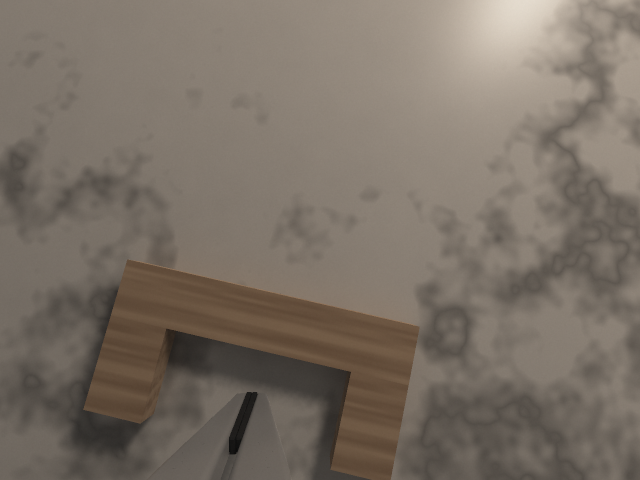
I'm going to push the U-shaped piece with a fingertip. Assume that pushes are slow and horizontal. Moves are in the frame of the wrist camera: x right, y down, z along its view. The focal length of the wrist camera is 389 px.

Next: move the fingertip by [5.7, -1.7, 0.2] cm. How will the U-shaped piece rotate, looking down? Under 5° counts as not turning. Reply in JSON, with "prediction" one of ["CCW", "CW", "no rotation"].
{"prediction": "CCW"}
